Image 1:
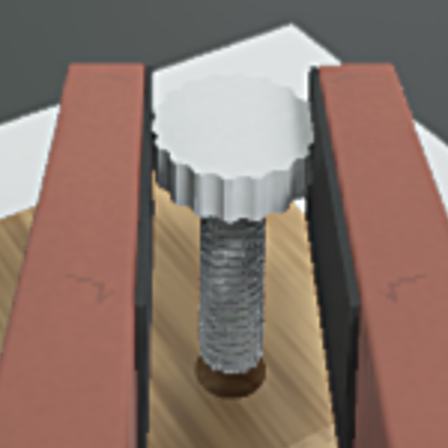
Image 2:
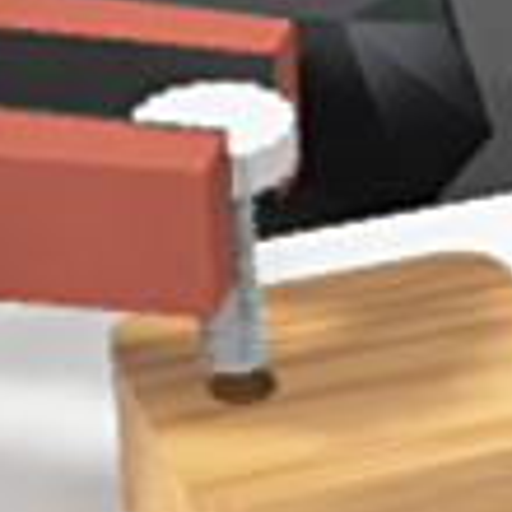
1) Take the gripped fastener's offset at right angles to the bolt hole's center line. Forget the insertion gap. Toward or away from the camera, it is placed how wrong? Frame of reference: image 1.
Too much toward the camera
